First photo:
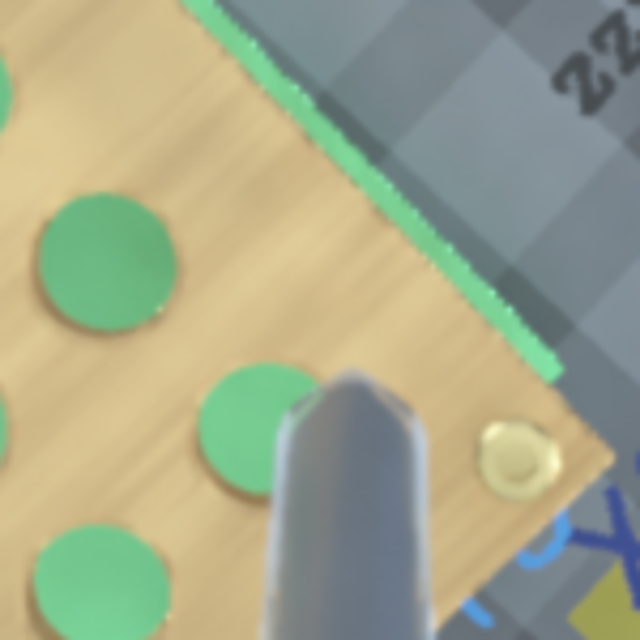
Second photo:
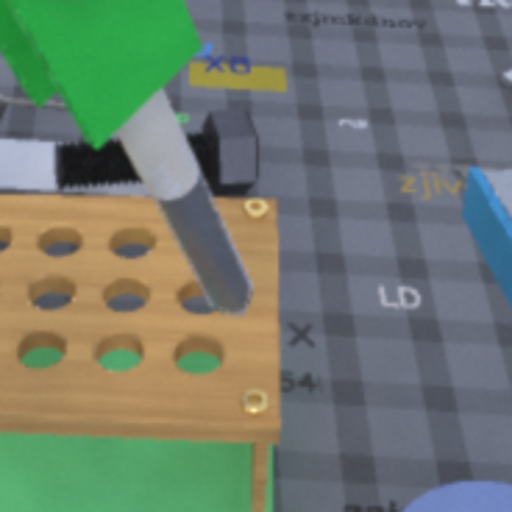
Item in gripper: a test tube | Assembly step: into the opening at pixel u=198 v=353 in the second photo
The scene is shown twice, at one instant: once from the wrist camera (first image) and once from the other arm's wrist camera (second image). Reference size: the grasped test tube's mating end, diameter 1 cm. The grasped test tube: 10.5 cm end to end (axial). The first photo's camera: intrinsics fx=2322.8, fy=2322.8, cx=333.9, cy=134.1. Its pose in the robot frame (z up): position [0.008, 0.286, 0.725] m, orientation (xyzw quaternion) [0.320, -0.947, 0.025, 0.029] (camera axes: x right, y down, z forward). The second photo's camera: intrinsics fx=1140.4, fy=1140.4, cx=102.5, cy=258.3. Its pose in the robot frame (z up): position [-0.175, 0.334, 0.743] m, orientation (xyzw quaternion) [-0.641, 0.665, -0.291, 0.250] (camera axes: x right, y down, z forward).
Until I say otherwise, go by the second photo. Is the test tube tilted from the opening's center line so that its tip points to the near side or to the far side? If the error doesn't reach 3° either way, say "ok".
far side
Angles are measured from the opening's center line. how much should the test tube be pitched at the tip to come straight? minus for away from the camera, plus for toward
+14°
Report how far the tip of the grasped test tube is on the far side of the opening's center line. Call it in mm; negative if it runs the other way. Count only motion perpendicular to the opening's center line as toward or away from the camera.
-0.2
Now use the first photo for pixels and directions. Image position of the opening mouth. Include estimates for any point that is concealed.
(267, 436)
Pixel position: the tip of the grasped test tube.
(352, 382)
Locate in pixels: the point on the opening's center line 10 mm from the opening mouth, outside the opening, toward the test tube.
(262, 461)
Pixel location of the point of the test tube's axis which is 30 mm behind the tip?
(346, 631)
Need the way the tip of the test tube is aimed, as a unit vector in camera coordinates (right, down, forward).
[0.02, -0.39, 0.92]
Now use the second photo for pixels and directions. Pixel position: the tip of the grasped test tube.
(240, 312)
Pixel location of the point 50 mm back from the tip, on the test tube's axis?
(175, 183)
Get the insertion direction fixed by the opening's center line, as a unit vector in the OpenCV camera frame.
[0.06, 0.71, 0.70]
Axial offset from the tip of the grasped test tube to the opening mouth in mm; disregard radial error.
13.9 mm
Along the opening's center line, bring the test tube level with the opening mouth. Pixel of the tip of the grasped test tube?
(238, 354)
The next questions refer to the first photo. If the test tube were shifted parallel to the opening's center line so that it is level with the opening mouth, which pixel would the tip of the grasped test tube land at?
(352, 355)
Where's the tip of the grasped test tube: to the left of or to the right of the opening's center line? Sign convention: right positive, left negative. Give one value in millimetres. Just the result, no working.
6.5
